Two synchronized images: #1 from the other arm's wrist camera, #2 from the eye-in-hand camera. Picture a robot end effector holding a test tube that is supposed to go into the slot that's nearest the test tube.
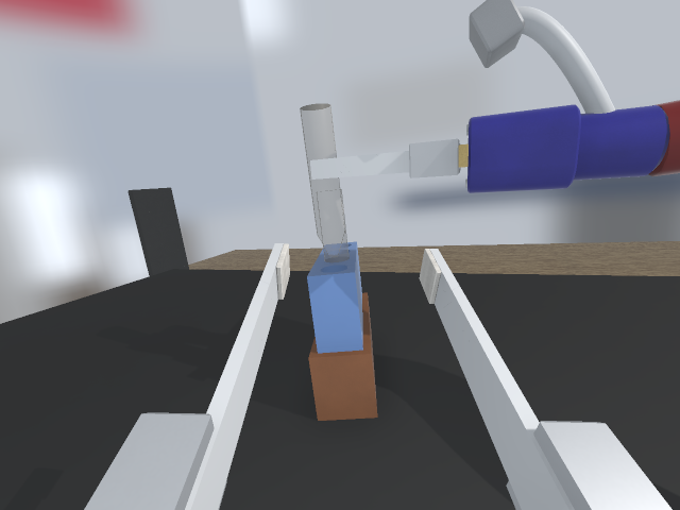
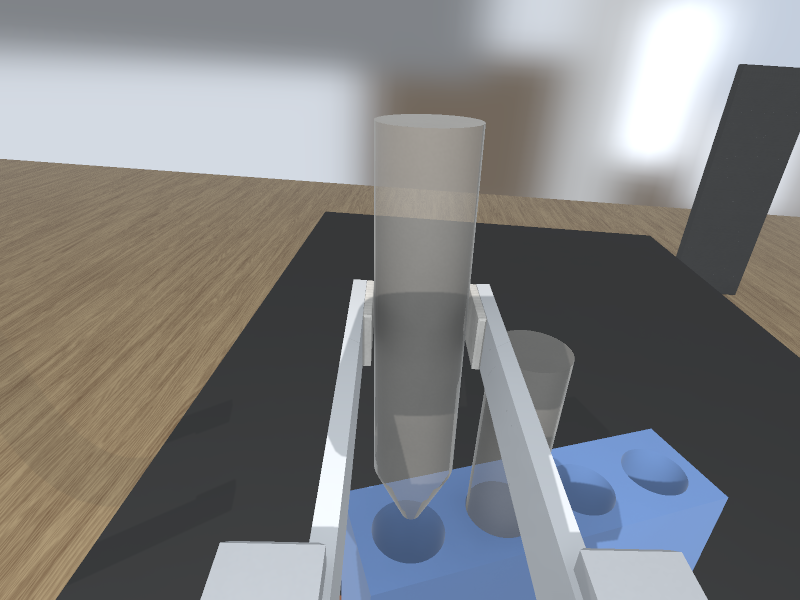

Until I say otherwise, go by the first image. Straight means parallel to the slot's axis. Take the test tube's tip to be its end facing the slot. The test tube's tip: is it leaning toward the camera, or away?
away
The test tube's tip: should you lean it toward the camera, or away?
toward
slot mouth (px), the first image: (334, 268)
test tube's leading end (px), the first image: (334, 257)
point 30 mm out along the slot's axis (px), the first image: (330, 239)
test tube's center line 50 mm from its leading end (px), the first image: (327, 206)
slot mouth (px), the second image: (408, 529)
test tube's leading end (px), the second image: (410, 511)
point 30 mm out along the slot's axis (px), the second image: (414, 471)
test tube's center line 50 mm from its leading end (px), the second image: (415, 404)
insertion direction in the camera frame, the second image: [-0.06, 0.90, 0.44]
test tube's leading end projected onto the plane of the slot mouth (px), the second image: (408, 532)
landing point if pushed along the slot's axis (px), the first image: (335, 268)
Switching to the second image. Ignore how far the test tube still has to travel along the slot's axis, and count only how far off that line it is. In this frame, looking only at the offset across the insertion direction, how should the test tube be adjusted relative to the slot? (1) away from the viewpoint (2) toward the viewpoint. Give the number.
1
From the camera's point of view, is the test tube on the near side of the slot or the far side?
The near side.
